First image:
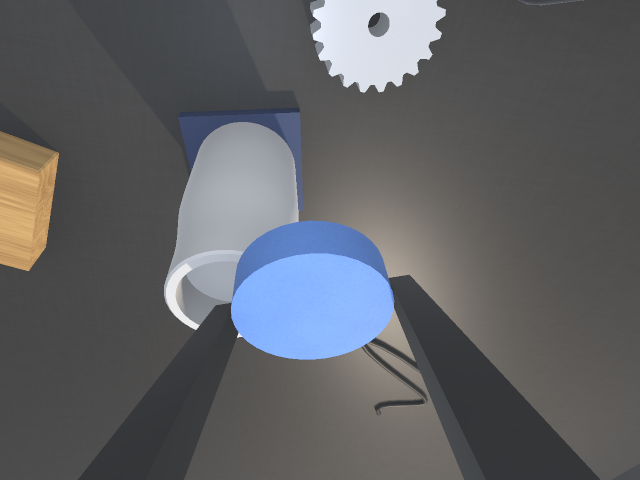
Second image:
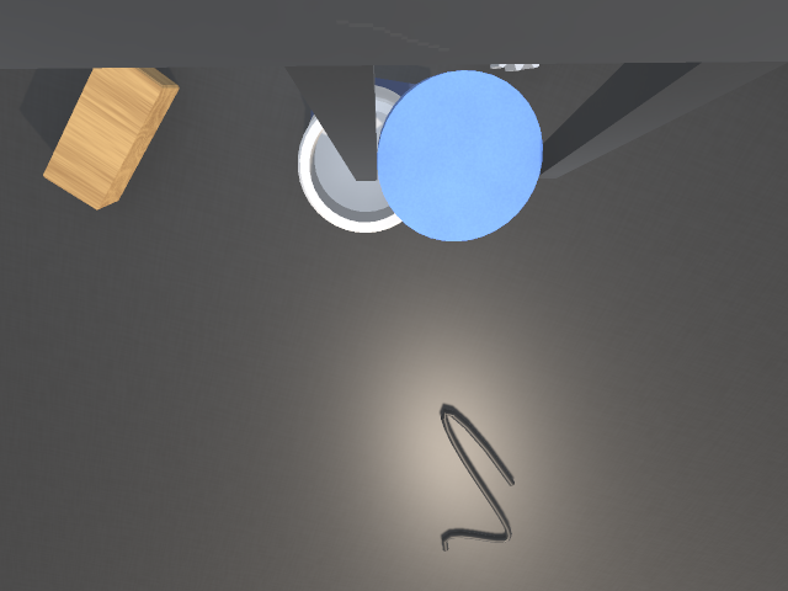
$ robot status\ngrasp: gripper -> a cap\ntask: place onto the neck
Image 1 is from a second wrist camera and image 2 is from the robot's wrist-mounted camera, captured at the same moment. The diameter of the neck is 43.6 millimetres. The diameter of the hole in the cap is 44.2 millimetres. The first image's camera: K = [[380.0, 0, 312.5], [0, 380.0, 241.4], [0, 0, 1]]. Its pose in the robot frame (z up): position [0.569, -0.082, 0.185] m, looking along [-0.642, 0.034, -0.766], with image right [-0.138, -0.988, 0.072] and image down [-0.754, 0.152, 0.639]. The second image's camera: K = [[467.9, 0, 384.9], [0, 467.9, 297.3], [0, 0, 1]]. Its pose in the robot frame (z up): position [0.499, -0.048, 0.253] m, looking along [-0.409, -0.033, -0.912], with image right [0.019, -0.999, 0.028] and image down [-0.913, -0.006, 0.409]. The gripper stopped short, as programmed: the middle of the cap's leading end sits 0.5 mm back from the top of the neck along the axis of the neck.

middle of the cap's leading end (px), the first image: (310, 279)
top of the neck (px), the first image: (230, 299)
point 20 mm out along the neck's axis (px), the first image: (224, 350)
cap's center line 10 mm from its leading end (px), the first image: (312, 302)
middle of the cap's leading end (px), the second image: (452, 155)
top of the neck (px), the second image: (364, 168)
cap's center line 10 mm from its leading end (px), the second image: (457, 160)
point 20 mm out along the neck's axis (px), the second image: (363, 179)
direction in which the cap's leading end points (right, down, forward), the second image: [-0.01, -0.41, 0.91]
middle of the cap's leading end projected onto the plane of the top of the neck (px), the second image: (452, 155)
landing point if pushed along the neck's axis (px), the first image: (310, 278)
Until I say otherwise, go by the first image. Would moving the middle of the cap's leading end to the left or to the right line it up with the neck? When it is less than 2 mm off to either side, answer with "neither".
left
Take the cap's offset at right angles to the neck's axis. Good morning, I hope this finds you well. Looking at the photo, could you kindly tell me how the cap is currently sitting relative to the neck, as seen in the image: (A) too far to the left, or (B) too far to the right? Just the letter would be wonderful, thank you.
B
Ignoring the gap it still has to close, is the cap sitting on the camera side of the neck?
Yes
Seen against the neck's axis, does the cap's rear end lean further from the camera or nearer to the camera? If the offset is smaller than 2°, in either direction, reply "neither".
neither
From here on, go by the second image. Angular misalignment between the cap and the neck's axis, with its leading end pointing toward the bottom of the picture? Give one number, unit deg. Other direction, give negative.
0
